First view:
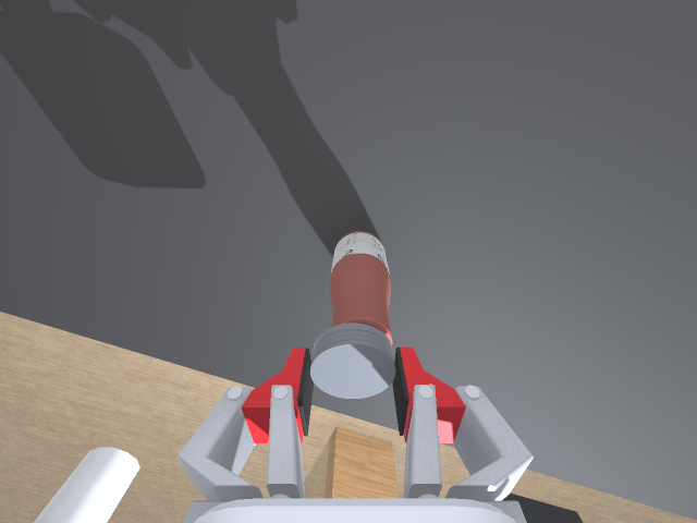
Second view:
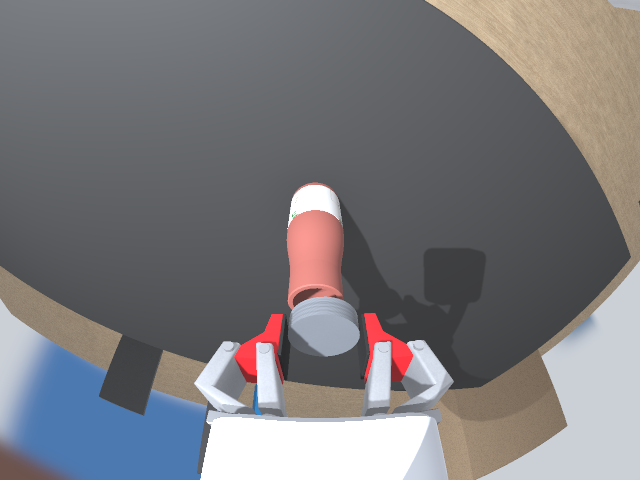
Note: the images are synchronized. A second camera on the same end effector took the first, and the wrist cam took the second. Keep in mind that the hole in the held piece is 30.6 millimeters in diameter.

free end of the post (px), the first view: (361, 343)
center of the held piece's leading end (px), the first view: (352, 351)
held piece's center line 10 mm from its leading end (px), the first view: (352, 371)
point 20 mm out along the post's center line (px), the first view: (361, 378)
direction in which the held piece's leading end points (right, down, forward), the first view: [0.00, -0.54, 0.84]
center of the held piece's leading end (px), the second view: (323, 320)
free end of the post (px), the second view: (315, 303)
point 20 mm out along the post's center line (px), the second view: (316, 336)
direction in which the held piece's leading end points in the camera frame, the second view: [0.00, -0.54, 0.84]
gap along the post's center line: 8.4 mm
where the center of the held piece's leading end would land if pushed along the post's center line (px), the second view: (323, 306)
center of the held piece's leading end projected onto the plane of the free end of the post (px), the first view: (352, 338)
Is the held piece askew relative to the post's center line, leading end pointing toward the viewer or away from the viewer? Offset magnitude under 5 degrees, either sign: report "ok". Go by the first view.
toward
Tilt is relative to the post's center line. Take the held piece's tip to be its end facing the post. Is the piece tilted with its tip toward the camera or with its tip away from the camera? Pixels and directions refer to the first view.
It's tilted 6° with its tip toward the camera.
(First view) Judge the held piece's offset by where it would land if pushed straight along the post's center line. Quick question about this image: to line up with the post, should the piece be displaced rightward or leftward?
It should be displaced rightward.
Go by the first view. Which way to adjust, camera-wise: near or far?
Far.
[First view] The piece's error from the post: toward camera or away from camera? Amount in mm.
Toward camera, 3.3 mm.
